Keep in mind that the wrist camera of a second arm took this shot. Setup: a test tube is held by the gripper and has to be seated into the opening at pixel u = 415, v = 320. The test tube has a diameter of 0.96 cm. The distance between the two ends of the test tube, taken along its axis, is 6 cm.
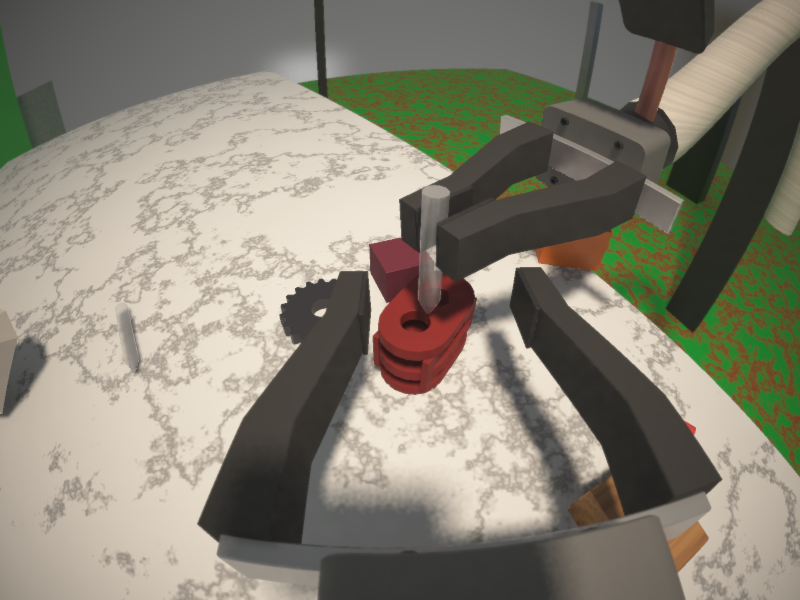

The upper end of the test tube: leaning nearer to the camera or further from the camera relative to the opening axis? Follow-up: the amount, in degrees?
nearer, 1.1°
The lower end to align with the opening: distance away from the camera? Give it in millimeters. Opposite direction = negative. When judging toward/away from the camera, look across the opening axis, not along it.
-4.8
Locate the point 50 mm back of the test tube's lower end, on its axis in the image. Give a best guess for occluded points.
(434, 215)
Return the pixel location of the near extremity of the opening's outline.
(414, 332)
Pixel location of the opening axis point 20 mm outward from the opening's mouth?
(417, 286)
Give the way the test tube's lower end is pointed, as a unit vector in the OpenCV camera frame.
[0.00, 0.71, 0.70]
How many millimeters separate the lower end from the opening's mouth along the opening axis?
1.2 mm
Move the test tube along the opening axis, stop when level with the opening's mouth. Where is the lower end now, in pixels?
(427, 313)
